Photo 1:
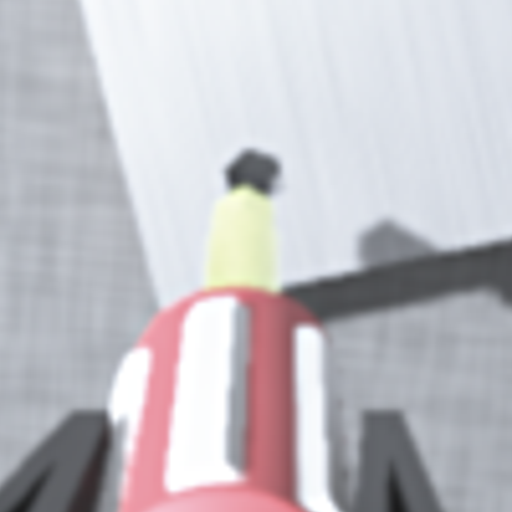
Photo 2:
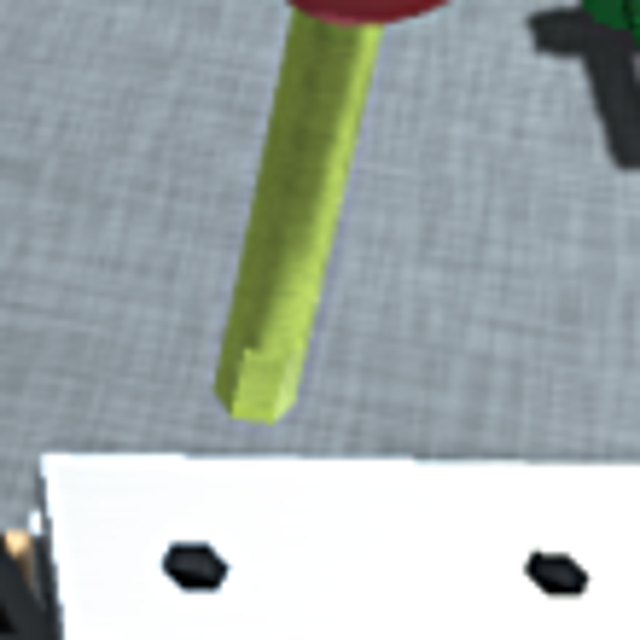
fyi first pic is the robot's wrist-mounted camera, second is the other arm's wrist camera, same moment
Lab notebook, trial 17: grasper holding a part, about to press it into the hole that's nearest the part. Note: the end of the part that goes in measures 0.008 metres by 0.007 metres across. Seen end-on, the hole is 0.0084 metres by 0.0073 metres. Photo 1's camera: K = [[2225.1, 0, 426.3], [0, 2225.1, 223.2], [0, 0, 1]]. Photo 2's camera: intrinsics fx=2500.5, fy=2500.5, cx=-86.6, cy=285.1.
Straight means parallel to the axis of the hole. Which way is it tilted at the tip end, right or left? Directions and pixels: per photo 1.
left
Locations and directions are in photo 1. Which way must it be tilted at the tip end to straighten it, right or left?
right
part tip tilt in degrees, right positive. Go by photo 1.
-2
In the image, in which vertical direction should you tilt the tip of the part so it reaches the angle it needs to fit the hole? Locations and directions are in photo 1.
Down
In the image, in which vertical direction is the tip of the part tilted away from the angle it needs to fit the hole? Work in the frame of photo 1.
Up
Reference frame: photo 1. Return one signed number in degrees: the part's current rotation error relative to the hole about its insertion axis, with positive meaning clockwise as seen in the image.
12
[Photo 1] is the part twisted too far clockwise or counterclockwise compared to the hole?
clockwise
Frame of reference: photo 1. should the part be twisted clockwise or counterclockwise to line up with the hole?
counterclockwise
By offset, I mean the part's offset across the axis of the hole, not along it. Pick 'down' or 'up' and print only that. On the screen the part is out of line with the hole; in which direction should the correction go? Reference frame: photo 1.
down
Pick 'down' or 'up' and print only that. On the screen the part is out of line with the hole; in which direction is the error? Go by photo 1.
up
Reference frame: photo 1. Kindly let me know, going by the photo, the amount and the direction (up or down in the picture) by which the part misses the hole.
Up, 1.4 mm
